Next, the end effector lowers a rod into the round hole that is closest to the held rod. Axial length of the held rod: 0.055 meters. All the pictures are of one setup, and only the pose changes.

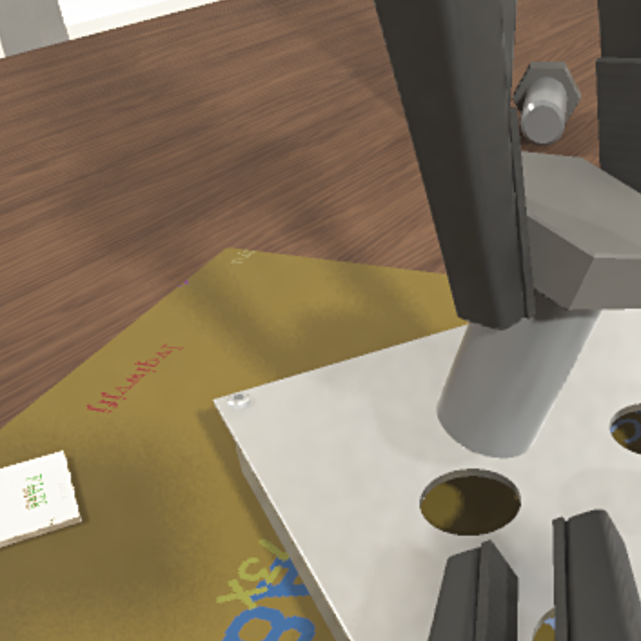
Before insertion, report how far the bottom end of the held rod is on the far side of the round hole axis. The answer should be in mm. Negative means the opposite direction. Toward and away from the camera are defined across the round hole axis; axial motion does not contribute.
1.8
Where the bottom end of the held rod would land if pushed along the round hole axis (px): (485, 495)

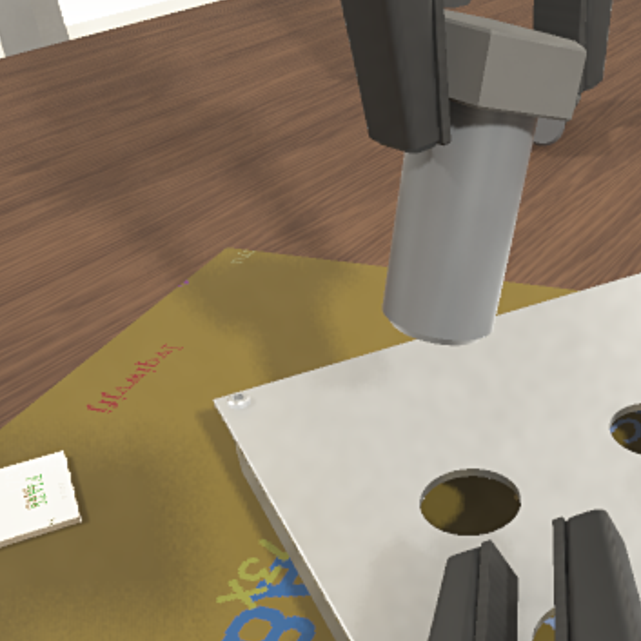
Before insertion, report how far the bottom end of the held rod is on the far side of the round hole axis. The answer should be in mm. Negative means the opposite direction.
4.8
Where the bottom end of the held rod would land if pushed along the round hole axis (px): (447, 488)

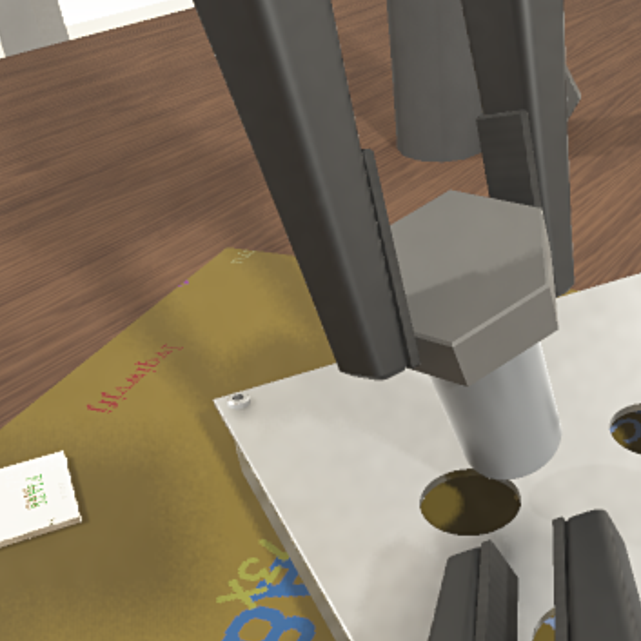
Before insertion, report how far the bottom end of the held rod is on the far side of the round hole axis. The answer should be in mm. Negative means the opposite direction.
3.7
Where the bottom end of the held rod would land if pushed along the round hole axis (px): (512, 489)

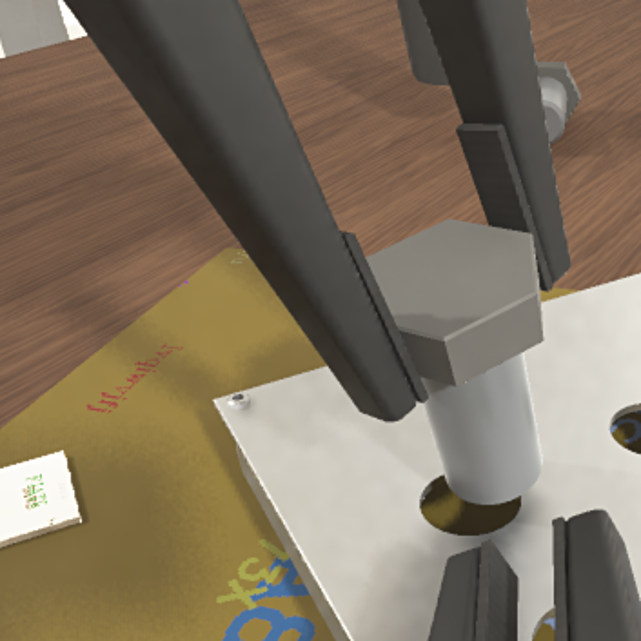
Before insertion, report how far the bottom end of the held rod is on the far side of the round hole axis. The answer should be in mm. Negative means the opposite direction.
4.4
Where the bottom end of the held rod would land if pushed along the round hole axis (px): (495, 487)

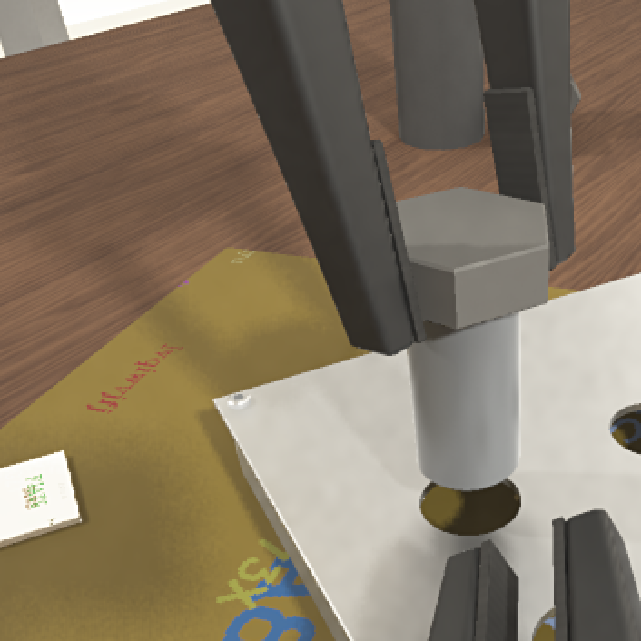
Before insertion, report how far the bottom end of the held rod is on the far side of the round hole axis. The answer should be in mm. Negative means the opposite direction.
0.0
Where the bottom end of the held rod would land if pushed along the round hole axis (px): (470, 500)

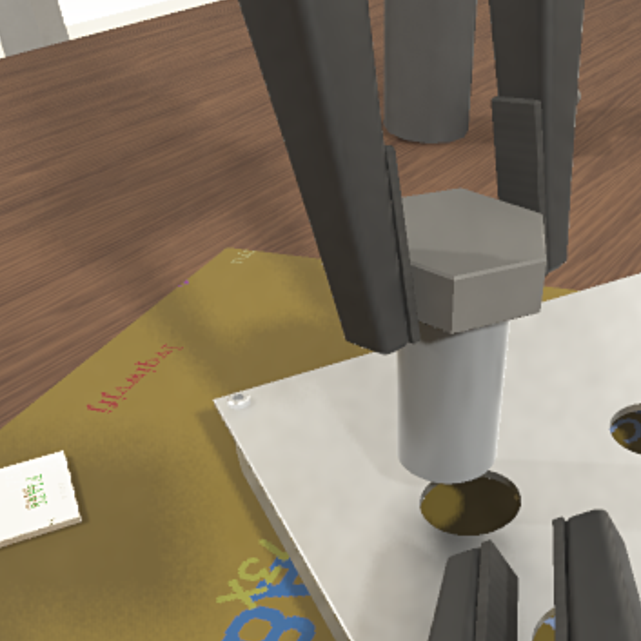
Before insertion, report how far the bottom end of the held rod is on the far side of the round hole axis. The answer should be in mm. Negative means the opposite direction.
5.1
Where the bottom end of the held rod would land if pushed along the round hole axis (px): (448, 487)

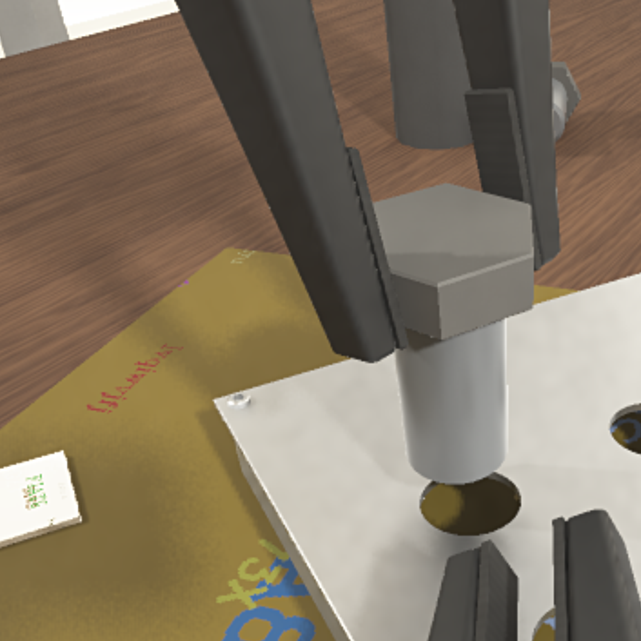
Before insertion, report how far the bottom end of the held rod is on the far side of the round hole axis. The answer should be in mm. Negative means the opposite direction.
3.2
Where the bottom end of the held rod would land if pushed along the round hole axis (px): (459, 492)

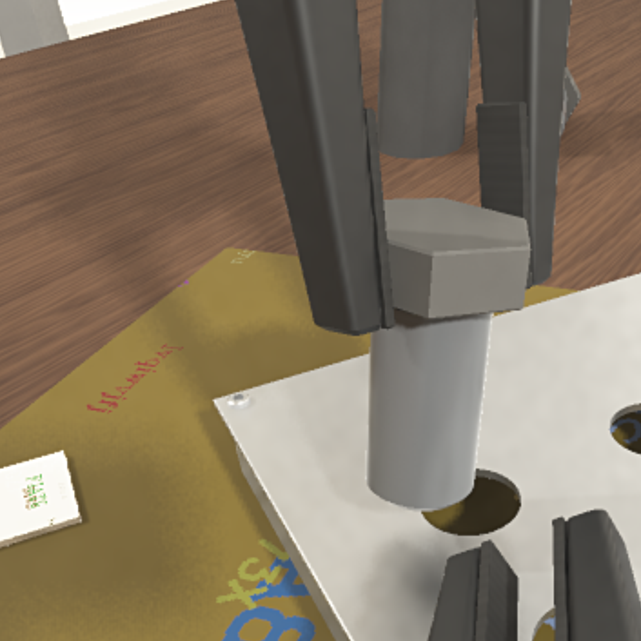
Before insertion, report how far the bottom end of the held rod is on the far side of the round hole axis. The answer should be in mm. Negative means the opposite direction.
-9.5
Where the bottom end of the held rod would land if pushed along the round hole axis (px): (423, 533)
